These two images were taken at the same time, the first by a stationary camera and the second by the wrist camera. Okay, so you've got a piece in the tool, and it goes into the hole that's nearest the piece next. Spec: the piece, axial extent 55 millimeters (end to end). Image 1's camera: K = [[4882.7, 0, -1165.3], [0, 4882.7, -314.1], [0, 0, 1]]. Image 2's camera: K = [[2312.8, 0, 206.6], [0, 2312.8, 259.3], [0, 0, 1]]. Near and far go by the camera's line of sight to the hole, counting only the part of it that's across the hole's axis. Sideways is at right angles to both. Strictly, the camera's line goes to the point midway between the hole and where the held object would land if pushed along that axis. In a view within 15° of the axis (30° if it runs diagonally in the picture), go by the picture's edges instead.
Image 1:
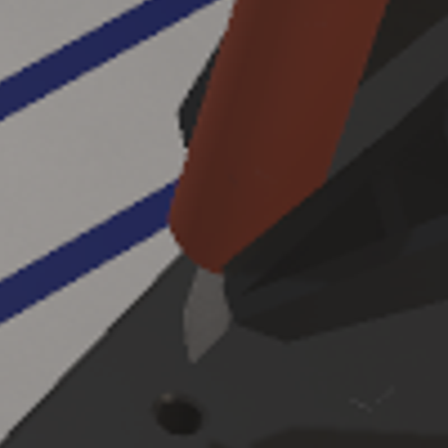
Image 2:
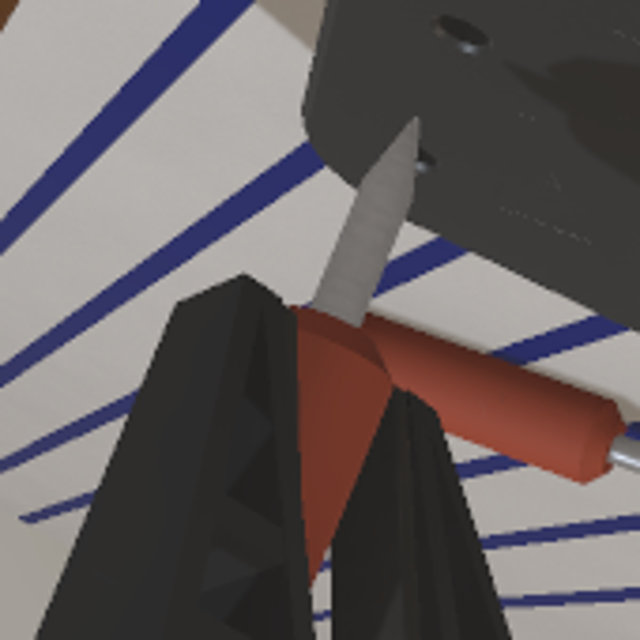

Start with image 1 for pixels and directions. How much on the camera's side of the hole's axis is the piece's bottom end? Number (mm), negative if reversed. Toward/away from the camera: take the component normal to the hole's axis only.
-0.1

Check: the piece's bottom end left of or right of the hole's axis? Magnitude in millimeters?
left, 0.1 mm

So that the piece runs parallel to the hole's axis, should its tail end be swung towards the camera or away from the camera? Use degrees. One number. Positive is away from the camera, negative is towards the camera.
3

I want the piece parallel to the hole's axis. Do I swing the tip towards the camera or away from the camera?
towards
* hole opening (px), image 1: [179, 414]
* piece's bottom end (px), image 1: [192, 359]
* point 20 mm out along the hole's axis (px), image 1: [220, 247]
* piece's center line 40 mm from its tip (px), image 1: [299, 32]
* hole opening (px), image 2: [461, 35]
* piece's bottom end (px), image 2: [417, 119]
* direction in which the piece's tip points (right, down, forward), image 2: [0.39, -0.89, 0.24]
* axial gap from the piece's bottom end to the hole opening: 6.6 mm
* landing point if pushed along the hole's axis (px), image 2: [460, 33]
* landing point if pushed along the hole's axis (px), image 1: [179, 413]

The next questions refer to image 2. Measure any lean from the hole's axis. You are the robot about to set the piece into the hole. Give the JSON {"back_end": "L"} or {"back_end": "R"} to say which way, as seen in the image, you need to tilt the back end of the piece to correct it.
{"back_end": "L"}

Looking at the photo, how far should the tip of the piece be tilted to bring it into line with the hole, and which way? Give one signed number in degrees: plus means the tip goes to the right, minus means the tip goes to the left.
4°

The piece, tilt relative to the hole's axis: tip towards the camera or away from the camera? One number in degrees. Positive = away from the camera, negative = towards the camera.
-2
